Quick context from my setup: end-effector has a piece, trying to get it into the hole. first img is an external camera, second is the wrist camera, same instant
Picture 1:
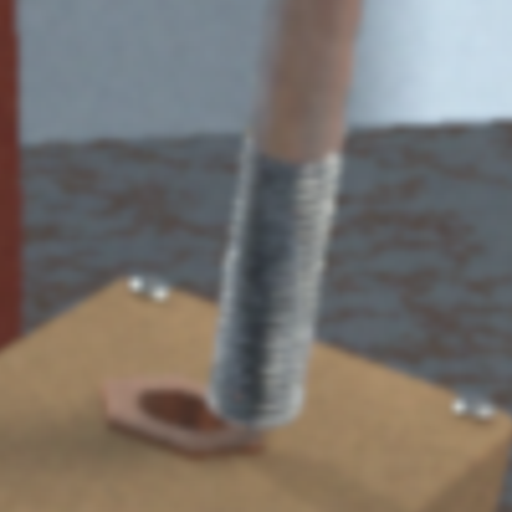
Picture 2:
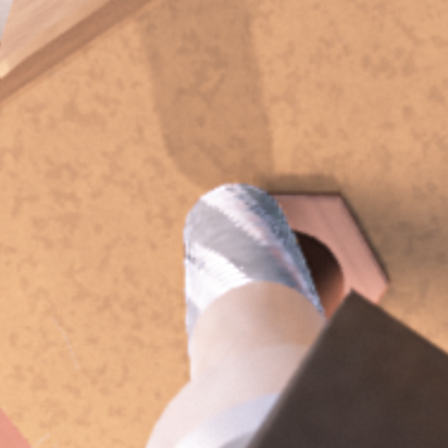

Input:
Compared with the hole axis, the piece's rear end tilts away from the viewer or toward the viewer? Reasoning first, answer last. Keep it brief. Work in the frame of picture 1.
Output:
If it were straight, the piece would be seen about 68° from end-on
It's seen about 56° from end-on
Its rear end leans 68 - 56 = 12° toward the viewer, so its tip points away from the viewer
Answer: Toward

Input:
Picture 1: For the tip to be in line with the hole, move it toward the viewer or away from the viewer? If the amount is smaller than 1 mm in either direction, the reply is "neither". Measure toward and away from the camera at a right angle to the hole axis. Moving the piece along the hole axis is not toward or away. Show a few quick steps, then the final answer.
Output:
Picture 1: tip at (253, 405), hole at (184, 409)
Picture 2: tip at (237, 237), hole at (289, 284)
Let g be the gap along the axis, d the offset away from picture 1's camera, and s the offset to the right in picture 1
s ≈ 8.3 mm
In picture 1 it looks 2.6 mm out along the axis: 0.92 g + 0.39 d = 2.6
In picture 2 it looks -3.4 mm out along the axis: 0.38 g + 0.83 d - 0.42 s = -3.4
Solving: g = 3.5 mm, d = -1.5 mm
Answer: Away

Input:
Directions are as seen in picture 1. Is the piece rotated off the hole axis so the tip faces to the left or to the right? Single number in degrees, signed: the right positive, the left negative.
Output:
4
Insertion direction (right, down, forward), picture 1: [-0.18, 0.93, 0.32]
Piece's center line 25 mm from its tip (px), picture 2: (250, 302)
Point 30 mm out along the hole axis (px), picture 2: (259, 402)
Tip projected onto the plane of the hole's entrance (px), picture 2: (241, 227)
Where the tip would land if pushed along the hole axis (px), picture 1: (247, 429)

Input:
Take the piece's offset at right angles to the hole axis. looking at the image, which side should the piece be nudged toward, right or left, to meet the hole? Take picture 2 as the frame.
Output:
right

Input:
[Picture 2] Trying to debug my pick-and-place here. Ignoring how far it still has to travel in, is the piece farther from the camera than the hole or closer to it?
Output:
Closer

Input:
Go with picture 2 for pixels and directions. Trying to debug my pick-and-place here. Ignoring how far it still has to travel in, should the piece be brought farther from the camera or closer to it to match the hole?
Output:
Farther
